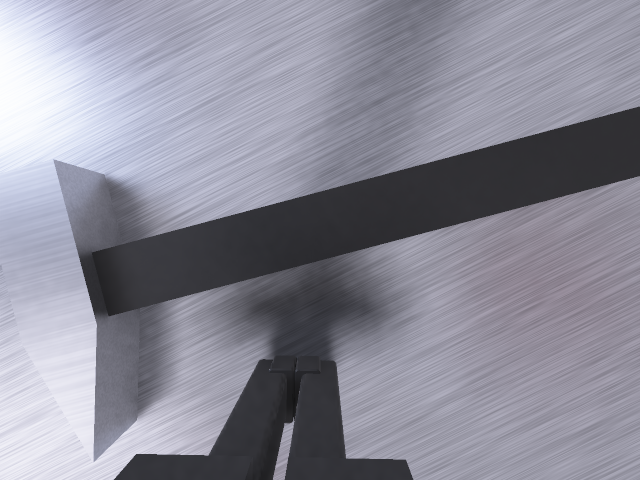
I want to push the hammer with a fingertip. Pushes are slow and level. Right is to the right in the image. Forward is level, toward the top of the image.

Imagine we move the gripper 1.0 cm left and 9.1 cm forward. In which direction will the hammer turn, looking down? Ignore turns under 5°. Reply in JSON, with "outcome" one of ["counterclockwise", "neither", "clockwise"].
{"outcome": "counterclockwise"}

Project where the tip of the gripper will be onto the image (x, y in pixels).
[272, 155]

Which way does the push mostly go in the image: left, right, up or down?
up

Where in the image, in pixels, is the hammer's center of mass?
[111, 273]
